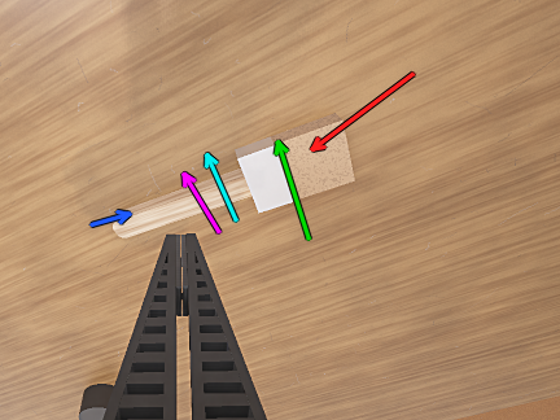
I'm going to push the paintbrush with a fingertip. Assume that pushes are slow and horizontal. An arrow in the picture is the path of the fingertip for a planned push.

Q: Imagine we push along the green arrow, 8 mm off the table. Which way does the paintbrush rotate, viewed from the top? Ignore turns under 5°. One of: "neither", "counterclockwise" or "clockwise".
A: counterclockwise

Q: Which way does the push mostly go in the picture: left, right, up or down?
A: up

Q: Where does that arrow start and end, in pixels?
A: From (308, 238) to (278, 142)
